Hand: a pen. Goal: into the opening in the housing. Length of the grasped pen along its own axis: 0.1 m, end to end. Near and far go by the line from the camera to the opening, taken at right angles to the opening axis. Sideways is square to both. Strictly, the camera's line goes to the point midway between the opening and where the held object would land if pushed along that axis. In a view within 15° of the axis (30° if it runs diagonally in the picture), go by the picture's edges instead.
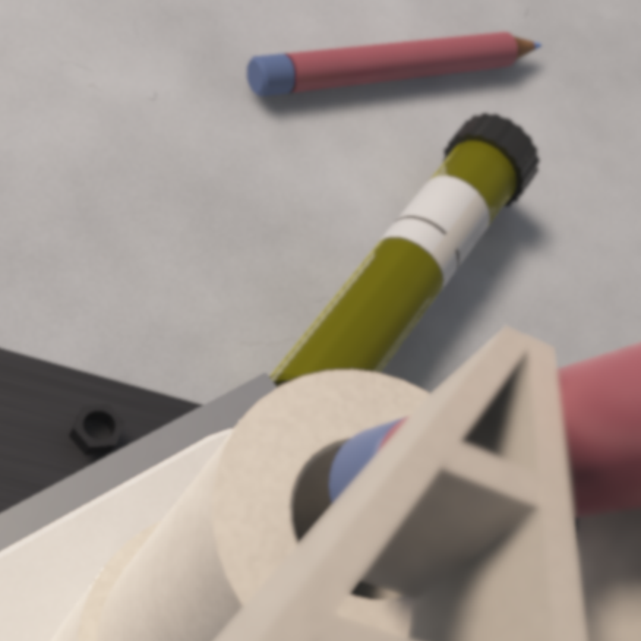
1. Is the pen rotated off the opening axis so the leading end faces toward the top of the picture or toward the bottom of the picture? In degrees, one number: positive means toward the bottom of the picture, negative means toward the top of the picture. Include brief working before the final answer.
Leading end at (379,487)
30 mm back along its center line: (563,444)
If it were straight, that would be at (535,340)
The difference has a component of 94.4 px toward the bottom of the picture
At about 13.62 px/mm, that's 94.4 / 13.62 = 6.9 mm
Its tail end leans asin(6.9 / 30) = 13° that way, so its leading end points toward the top of the picture
Answer: -13
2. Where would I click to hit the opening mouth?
(373,517)
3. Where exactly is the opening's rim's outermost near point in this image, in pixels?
(317,569)
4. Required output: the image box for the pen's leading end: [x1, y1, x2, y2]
[335, 439, 421, 535]
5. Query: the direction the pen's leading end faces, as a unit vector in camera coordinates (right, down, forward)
[-0.55, 0.22, 0.80]
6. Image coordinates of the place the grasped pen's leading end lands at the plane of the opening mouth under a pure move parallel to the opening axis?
(367,497)
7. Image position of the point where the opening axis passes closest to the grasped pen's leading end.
(384,507)
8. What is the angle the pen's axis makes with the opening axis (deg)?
15
